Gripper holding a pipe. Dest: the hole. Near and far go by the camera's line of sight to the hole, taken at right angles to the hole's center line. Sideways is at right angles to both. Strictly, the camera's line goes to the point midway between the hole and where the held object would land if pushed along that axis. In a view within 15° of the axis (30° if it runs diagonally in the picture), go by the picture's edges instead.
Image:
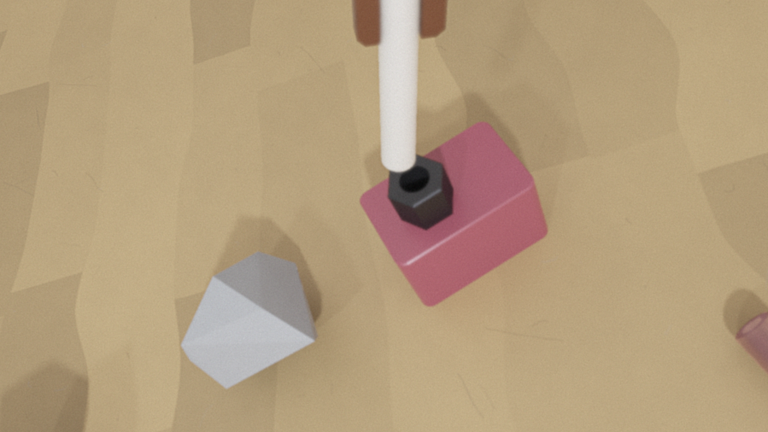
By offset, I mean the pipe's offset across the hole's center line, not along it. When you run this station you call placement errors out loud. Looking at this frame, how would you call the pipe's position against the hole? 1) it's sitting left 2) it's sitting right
1
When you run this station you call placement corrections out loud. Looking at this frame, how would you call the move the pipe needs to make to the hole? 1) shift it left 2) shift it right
2
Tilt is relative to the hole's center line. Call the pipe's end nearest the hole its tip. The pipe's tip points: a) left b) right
a
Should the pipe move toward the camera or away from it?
away
